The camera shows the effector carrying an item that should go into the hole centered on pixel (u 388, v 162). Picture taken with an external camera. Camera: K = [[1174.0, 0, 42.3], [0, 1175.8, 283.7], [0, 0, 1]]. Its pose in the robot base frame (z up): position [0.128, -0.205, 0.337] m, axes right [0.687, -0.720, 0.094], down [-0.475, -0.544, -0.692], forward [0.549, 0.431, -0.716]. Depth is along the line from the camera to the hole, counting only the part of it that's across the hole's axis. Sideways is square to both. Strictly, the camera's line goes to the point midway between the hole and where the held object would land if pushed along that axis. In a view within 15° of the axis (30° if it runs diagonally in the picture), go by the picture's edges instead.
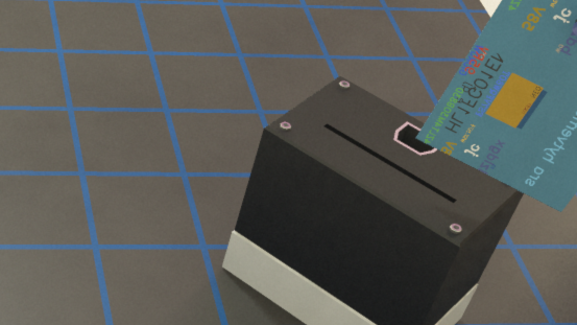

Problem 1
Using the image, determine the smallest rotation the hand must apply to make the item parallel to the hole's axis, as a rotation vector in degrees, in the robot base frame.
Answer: [-7, -6, 0]
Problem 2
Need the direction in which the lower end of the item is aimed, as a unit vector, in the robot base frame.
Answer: [-0.11, 0.12, -0.99]
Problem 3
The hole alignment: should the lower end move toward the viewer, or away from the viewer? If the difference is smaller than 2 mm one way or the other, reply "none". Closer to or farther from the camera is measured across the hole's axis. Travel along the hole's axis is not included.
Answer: away
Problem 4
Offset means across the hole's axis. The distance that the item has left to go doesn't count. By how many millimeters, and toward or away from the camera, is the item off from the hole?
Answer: 7.2 mm toward the camera.
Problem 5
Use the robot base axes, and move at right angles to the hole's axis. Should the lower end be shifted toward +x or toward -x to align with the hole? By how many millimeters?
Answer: -x, 2.3 mm
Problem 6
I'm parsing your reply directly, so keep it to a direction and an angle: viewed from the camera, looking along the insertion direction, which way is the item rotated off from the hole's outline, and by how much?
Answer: counterclockwise 17°
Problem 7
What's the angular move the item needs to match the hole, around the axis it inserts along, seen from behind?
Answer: 17 degrees clockwise
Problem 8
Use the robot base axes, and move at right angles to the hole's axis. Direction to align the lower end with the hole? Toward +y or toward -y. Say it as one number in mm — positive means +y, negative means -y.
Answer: 33.3
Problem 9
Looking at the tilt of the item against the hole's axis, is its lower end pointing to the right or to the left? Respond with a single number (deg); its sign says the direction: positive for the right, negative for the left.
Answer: -8
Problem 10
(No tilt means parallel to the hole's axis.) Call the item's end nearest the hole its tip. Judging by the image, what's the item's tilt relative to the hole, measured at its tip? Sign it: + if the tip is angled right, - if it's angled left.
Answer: -8°
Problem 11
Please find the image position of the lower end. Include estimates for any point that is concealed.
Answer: (487, 174)
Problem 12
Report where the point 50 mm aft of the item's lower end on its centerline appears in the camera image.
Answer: (570, 56)
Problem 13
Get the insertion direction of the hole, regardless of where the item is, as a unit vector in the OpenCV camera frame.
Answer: [-0.09, 0.69, 0.72]
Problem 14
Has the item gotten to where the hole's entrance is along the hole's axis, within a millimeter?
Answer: no
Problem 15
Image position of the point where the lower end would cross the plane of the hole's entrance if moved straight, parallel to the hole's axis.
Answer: (472, 206)
